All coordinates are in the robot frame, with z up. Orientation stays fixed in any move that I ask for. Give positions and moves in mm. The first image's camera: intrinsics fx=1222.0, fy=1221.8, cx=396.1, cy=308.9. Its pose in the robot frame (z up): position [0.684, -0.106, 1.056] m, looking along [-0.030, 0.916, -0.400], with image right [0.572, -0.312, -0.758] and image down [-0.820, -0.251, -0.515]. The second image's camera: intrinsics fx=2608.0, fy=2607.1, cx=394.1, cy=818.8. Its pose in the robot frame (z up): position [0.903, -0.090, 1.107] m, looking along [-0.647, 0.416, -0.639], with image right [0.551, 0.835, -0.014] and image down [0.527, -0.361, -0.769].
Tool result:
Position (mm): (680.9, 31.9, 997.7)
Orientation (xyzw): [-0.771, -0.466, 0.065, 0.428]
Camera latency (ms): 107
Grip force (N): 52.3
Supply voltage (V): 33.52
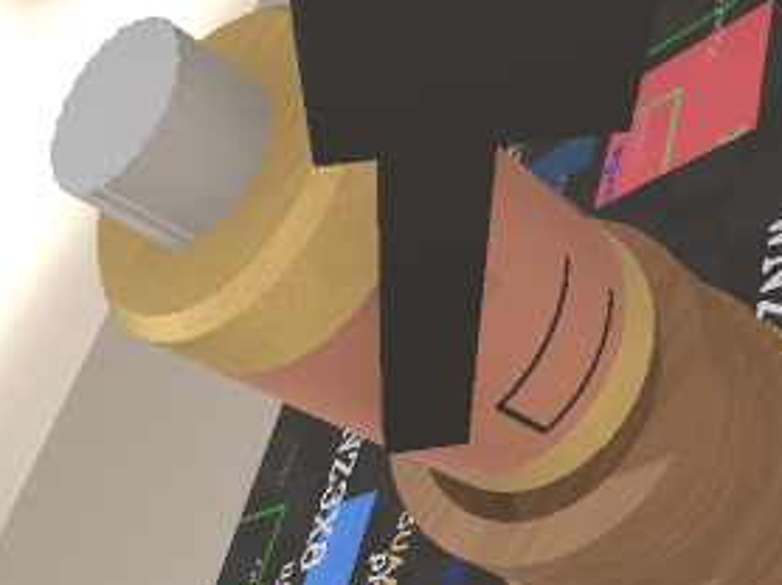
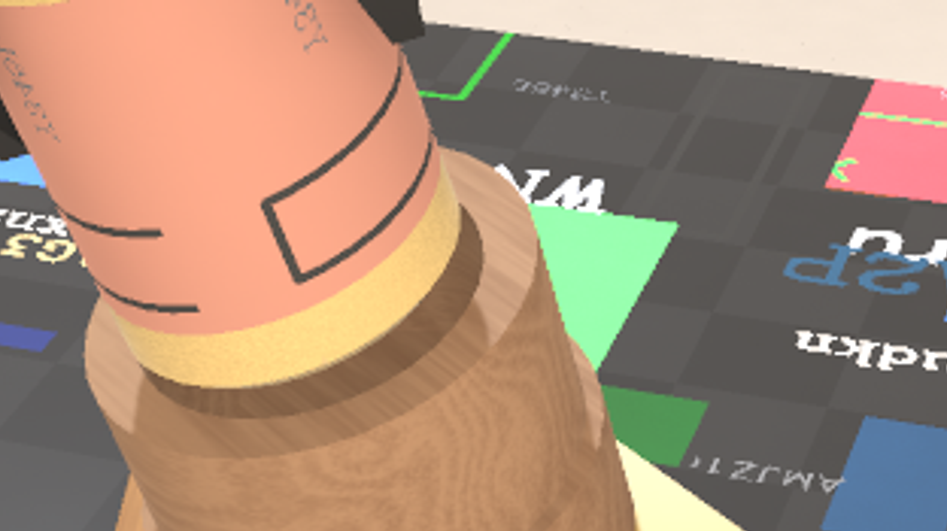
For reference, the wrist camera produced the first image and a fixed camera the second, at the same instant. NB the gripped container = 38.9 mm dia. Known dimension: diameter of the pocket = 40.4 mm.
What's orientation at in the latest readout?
[-0.771, -0.466, 0.065, 0.428]

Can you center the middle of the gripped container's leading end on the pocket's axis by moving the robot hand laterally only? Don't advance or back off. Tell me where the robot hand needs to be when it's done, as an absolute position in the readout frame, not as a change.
(677.7, 33.8, 998.3)
